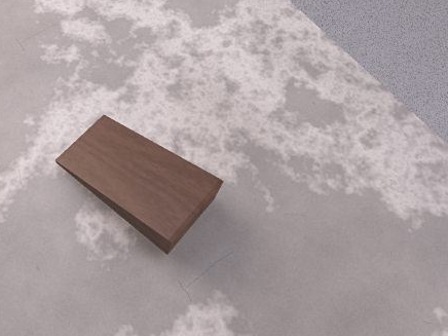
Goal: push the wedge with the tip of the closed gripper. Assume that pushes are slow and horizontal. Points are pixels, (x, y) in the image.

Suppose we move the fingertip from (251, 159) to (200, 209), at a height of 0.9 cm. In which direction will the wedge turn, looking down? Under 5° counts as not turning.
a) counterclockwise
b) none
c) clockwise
c
